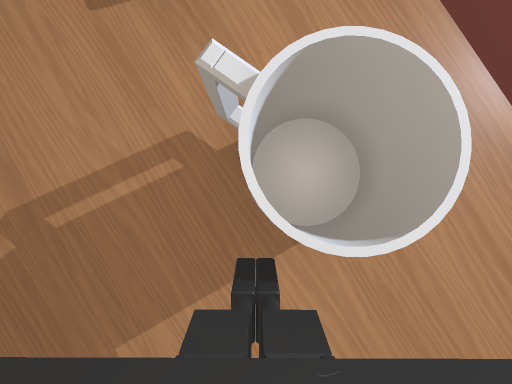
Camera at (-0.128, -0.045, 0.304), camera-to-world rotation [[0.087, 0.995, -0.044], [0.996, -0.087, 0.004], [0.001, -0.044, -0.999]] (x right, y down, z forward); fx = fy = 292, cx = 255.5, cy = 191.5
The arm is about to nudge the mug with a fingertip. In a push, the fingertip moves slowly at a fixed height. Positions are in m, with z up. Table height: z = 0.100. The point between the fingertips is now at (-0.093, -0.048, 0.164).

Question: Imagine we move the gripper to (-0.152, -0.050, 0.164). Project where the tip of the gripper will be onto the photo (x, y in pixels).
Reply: (242, 155)

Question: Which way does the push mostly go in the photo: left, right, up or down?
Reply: up

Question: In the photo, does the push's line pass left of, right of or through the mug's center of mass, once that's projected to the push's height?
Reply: Left of it

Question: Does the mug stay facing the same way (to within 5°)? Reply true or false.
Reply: false

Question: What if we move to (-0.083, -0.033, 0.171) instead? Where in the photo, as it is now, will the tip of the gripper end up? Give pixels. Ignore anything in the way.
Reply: (291, 301)

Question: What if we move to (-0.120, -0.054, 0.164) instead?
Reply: (238, 224)

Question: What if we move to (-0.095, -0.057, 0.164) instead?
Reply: (236, 276)

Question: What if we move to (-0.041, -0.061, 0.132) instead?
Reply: (241, 357)
